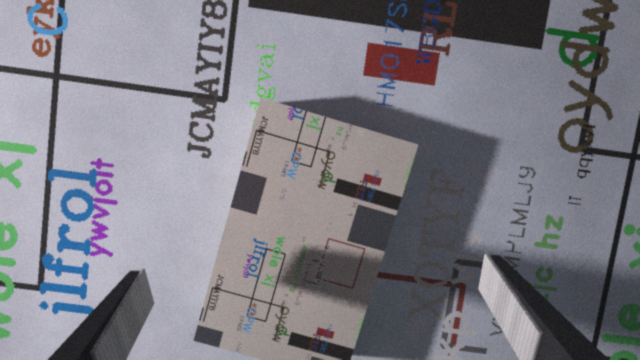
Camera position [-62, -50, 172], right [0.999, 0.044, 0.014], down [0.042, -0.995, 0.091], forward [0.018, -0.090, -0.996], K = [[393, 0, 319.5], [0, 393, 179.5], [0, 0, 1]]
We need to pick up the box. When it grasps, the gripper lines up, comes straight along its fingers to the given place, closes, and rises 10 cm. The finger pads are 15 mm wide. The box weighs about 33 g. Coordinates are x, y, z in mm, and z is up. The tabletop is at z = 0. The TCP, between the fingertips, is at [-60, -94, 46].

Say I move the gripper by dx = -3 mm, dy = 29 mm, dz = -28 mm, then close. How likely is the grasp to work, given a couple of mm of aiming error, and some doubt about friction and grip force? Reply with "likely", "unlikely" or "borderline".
borderline
